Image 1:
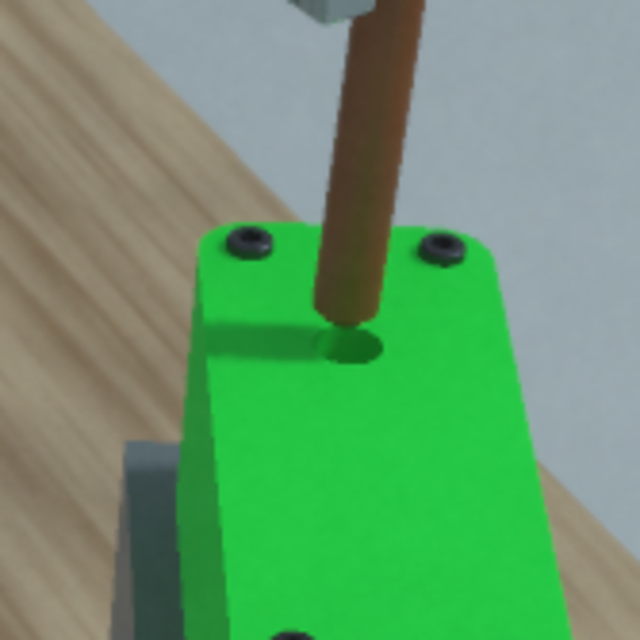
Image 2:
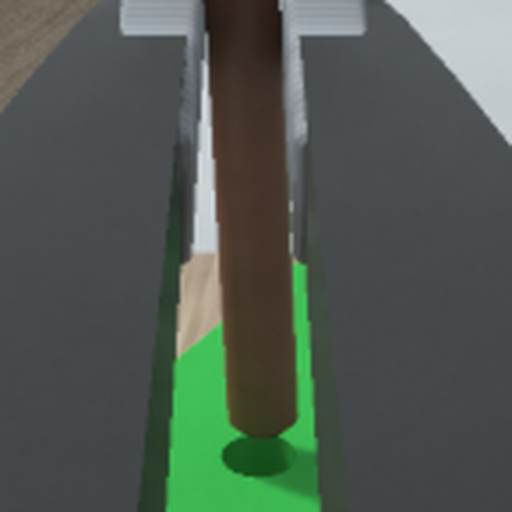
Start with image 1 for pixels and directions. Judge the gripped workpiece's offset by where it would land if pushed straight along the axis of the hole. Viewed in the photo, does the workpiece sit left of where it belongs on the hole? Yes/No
Yes

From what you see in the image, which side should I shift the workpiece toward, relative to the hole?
The right
